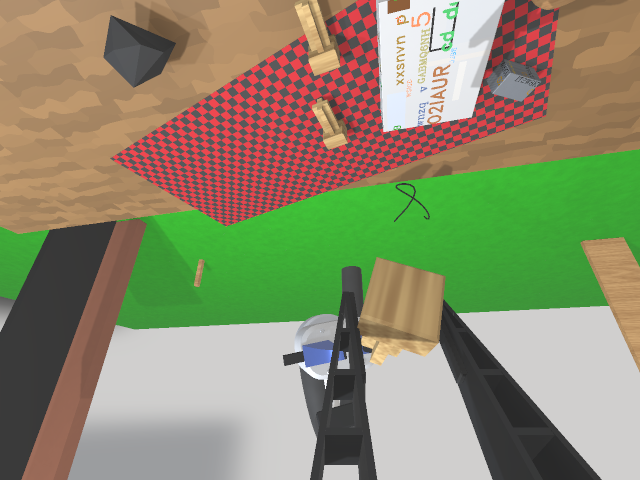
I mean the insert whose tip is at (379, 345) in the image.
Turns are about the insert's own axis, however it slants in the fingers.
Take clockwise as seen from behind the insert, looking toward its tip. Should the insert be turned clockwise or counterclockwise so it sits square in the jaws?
counterclockwise
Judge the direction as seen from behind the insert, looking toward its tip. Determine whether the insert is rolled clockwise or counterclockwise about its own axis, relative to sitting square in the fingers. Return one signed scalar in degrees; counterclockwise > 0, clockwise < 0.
-19
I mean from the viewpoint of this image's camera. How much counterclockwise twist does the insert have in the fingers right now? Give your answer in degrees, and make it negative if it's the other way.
-19
